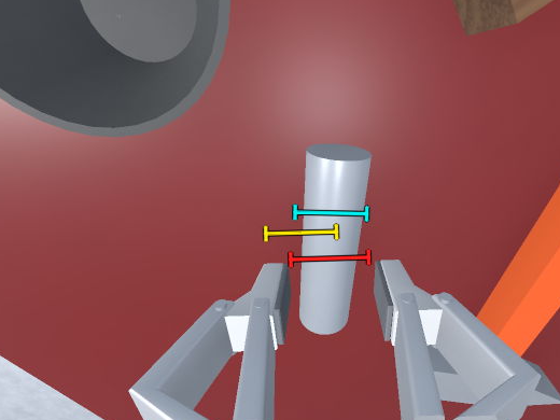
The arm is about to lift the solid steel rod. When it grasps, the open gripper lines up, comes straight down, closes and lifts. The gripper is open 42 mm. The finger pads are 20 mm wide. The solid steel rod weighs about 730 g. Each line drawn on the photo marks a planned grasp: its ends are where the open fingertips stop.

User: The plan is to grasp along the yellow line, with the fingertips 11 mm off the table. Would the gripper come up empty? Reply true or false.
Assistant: true
